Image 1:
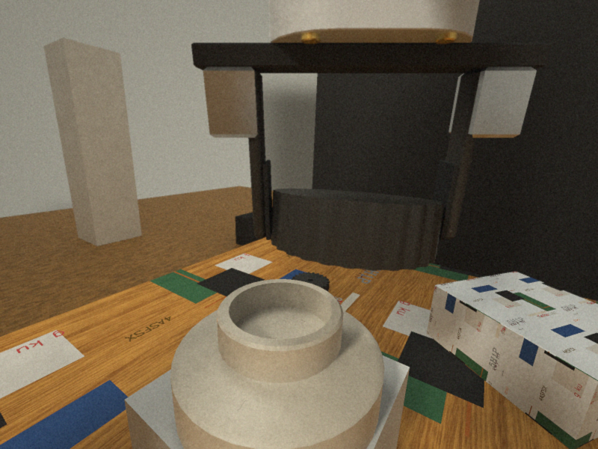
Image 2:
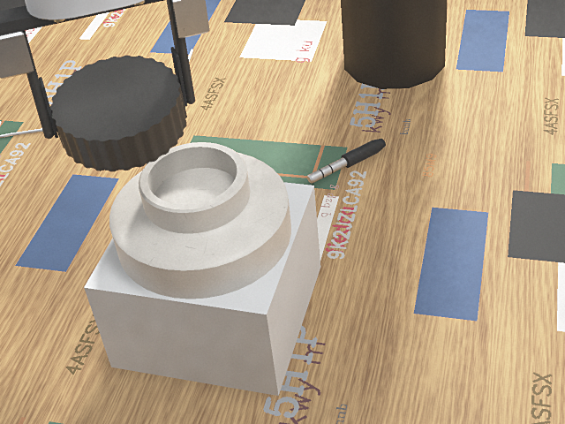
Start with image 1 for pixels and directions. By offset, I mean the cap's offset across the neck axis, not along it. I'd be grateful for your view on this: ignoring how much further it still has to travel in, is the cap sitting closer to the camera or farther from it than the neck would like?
closer
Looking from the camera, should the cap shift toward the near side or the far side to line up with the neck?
Far side
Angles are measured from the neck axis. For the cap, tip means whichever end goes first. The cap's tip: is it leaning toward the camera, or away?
toward
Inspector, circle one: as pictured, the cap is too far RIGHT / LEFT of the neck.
Right
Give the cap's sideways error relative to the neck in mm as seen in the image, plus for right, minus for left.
+26.7 mm
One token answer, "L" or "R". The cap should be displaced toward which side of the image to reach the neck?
L
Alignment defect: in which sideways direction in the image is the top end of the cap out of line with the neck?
Right
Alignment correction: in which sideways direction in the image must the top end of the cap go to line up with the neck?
Left
